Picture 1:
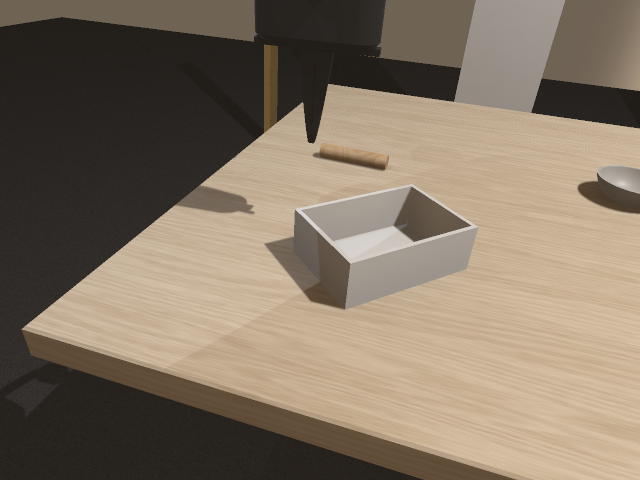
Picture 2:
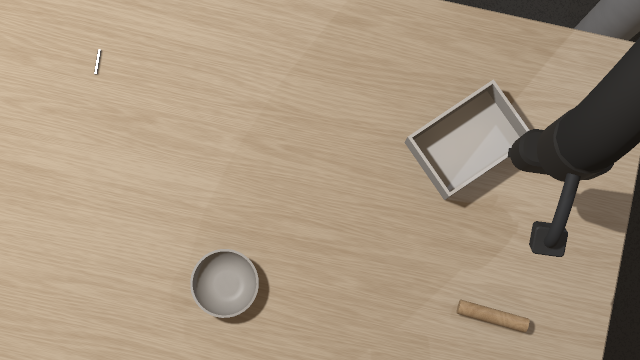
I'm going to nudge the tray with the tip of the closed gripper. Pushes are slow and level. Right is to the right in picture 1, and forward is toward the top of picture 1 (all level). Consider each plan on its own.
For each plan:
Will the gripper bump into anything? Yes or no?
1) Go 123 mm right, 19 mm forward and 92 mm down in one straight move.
Yes
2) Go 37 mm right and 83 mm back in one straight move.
No
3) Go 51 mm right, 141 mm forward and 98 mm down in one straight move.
Yes
